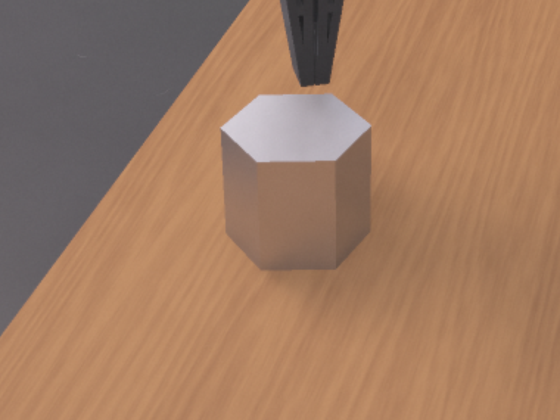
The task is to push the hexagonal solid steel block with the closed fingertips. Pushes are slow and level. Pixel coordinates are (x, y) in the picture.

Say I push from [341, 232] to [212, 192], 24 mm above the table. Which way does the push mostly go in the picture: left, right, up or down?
left

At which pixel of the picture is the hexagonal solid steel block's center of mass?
[296, 180]

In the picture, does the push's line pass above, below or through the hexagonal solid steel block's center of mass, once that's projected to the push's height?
Below it

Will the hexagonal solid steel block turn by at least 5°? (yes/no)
yes
